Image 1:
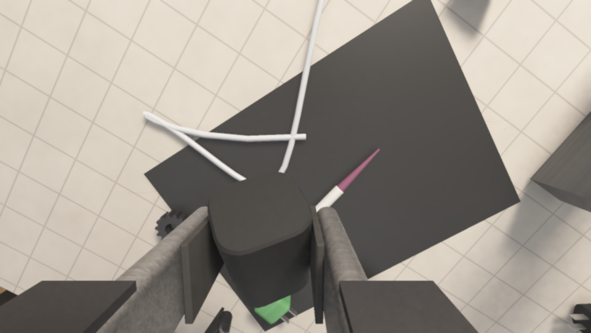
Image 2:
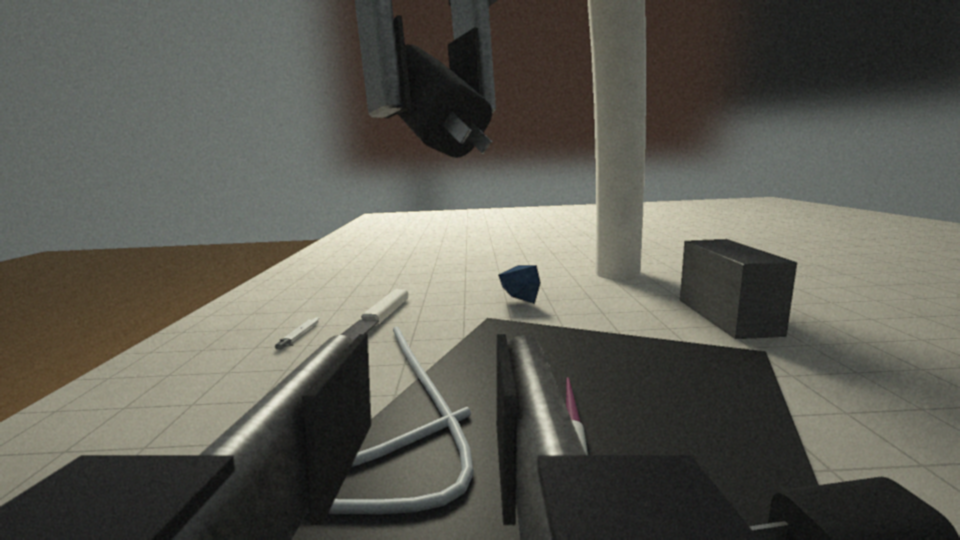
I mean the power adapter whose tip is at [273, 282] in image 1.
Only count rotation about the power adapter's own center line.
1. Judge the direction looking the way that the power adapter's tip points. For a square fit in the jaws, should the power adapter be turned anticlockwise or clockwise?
clockwise
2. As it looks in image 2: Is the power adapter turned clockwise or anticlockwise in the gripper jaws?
clockwise
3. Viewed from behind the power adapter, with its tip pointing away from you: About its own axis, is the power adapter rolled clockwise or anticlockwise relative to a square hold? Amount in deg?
23° anticlockwise
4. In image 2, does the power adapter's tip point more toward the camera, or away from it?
toward
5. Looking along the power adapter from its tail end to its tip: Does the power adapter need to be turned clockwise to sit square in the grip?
yes
